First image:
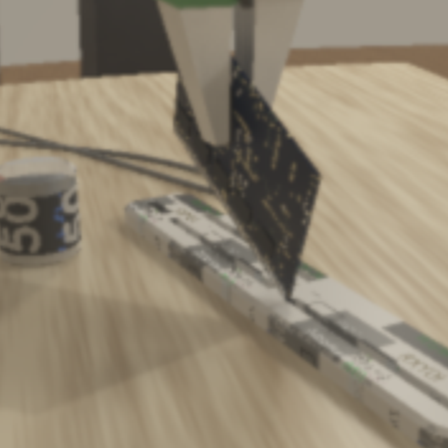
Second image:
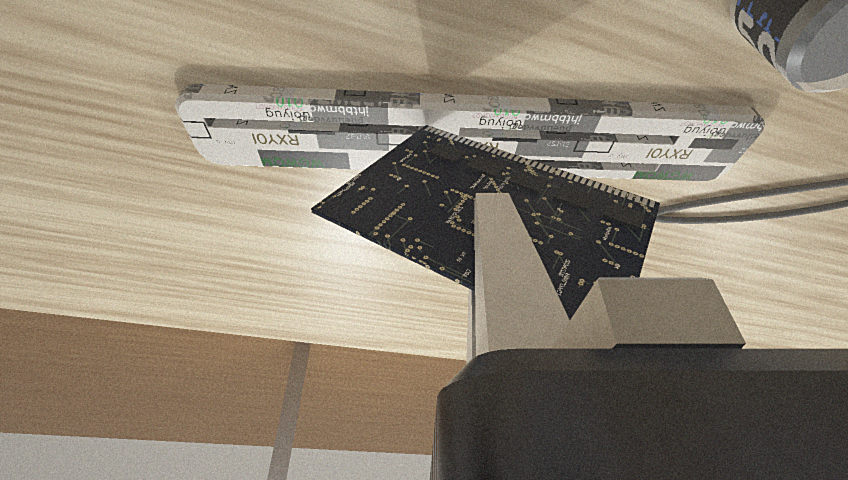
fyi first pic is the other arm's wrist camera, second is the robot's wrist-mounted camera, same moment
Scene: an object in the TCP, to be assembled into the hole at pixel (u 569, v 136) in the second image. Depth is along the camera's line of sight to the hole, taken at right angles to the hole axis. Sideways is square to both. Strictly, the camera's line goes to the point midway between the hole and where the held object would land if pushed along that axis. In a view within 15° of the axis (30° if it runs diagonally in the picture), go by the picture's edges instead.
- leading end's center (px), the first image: (227, 210)
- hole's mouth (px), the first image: (217, 249)
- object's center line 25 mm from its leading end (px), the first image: (234, 160)
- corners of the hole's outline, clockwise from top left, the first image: (167, 218), (176, 217), (279, 286), (269, 288)
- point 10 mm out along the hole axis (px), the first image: (217, 223)
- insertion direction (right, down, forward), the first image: [-0.02, 0.94, 0.35]
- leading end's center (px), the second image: (530, 161)
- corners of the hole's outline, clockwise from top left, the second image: (460, 127), (679, 136), (673, 144), (459, 136)
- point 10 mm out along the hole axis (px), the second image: (575, 154)
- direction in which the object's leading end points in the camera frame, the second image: [0.52, -0.56, 0.64]
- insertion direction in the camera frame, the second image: [0.00, -0.80, 0.60]
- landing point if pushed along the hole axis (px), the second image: (520, 121)
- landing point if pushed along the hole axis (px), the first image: (229, 269)

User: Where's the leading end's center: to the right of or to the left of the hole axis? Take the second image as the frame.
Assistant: left

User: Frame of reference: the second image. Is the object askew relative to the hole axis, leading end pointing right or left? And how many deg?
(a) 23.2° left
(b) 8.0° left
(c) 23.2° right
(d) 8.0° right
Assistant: c

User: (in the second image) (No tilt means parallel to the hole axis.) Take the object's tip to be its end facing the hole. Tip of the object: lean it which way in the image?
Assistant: Left

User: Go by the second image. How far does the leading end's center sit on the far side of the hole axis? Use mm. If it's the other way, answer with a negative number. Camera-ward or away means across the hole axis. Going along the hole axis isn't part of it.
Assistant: -14

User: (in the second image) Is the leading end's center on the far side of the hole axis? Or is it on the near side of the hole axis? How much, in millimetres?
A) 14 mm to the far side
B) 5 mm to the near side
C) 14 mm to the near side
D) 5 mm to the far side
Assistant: C

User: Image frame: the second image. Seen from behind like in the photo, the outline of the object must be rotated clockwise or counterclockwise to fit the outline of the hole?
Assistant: clockwise

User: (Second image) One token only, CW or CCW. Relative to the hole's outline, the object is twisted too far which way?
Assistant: CCW

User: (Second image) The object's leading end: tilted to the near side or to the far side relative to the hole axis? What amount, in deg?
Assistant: 24.6° to the far side

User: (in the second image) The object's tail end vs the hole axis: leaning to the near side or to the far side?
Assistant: near side

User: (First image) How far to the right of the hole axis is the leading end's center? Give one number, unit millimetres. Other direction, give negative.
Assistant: 4
